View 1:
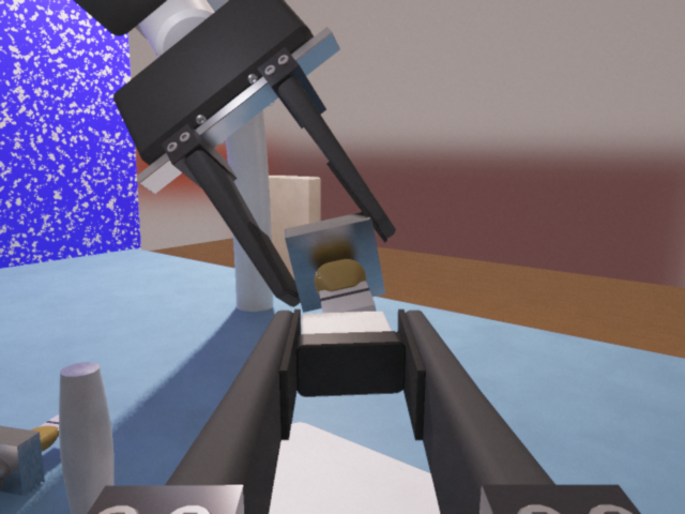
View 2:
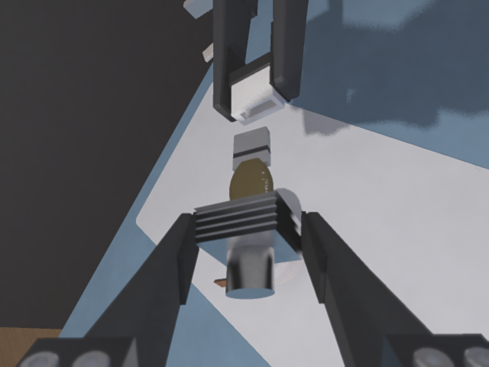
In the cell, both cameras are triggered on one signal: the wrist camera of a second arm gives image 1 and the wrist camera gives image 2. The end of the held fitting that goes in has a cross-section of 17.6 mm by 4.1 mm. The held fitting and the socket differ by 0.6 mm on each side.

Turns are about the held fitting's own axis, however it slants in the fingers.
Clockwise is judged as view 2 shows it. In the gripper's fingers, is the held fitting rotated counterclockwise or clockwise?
counterclockwise
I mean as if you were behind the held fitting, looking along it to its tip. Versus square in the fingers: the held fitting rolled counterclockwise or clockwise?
counterclockwise
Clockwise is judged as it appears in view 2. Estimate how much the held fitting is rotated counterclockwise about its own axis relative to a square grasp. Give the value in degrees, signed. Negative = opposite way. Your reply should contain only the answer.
25
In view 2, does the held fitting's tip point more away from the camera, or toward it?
away
